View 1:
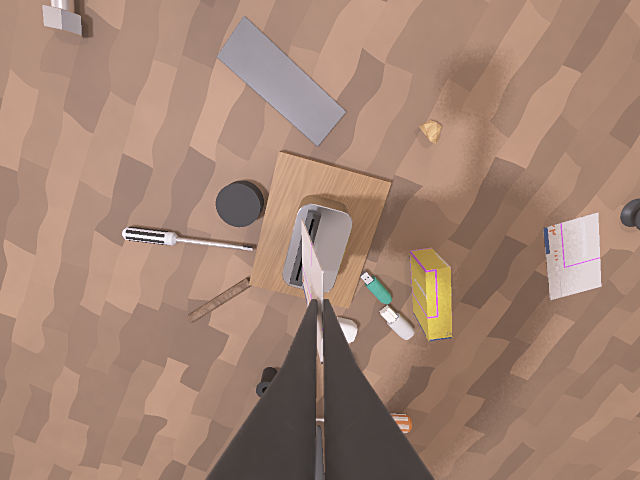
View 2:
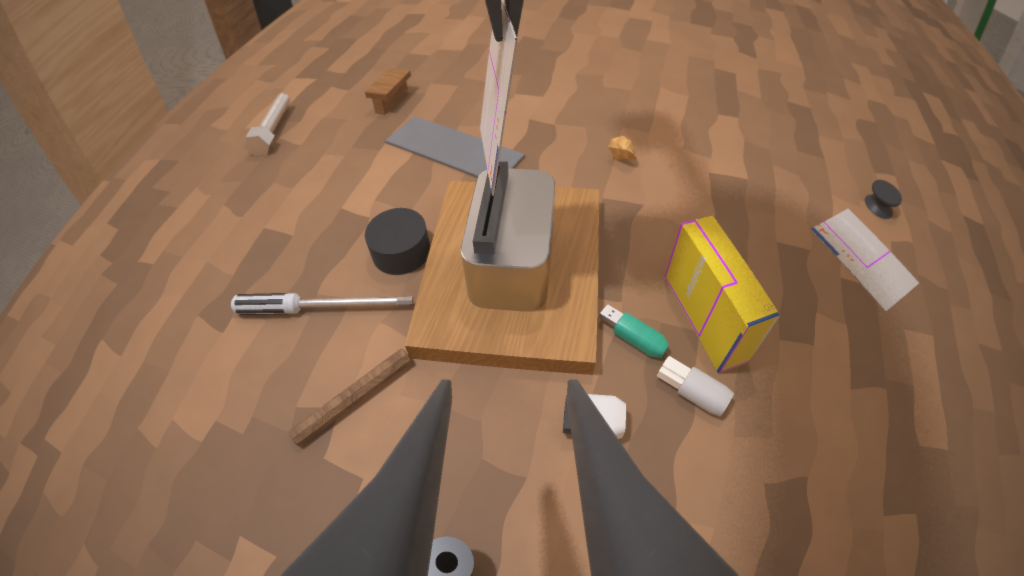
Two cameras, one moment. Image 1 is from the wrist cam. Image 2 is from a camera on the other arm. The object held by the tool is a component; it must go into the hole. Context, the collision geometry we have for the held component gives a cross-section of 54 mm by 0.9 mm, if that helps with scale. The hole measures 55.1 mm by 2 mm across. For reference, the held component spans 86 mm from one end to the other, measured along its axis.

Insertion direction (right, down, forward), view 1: [-0.01, -0.31, 0.95]
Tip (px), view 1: [302, 253]
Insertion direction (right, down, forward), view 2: [0.03, 0.60, 0.80]
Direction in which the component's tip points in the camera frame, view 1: [-0.16, -0.34, 0.92]
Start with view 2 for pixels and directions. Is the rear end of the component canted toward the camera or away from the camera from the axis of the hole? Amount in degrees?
Toward, 2°
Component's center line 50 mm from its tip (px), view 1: [312, 285]
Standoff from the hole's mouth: 22.6 mm
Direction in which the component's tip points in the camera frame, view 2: [-0.13, 0.58, 0.80]
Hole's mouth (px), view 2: [491, 198]
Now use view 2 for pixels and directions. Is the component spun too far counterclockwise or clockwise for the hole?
Counterclockwise
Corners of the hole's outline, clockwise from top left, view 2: [496, 166], [499, 166], [486, 235], [482, 234]
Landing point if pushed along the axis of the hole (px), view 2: [489, 190]
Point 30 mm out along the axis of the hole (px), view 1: [303, 265]
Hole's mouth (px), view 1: [304, 251]
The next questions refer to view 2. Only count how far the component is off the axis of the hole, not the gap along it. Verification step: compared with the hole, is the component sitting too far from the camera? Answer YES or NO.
YES
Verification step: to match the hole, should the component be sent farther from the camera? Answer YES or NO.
NO
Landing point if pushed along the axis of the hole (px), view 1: [303, 243]
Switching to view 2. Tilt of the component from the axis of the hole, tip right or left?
Left
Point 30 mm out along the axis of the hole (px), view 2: [488, 156]
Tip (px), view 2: [486, 159]
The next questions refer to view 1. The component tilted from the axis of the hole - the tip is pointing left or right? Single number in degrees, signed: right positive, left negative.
-9
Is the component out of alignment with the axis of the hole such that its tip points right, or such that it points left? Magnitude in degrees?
Left, 9°
